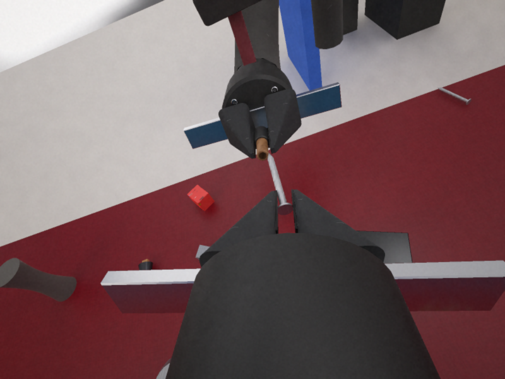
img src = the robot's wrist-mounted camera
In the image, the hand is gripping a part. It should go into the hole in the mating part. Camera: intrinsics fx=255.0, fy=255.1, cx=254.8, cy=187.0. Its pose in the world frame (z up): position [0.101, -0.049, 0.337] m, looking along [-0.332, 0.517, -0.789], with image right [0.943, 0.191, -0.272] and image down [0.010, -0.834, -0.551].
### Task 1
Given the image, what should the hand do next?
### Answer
Tilt the part's rear end 6° left and 7° to the near side, pivoting on its leading end. Move the part 4 mm left and 2 mm to the far side. Then slide it straight in.
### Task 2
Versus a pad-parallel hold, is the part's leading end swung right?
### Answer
No
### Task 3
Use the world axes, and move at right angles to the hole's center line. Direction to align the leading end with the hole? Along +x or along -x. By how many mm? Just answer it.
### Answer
4 mm -x
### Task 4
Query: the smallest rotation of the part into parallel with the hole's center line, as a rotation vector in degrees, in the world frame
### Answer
[-8, -4, -5]
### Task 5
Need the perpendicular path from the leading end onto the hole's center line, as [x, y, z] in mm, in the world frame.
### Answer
[-4.1, -1.5, -0.8]
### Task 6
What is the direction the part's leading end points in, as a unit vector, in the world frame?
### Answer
[-0.37, 0.92, -0.14]
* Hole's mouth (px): (262, 155)
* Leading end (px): (269, 153)
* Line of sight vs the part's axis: 38°
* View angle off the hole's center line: 31°
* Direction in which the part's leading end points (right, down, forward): [-0.13, -0.70, 0.71]
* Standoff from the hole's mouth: 1 mm
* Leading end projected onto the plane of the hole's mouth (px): (268, 152)
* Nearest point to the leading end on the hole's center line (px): (262, 156)
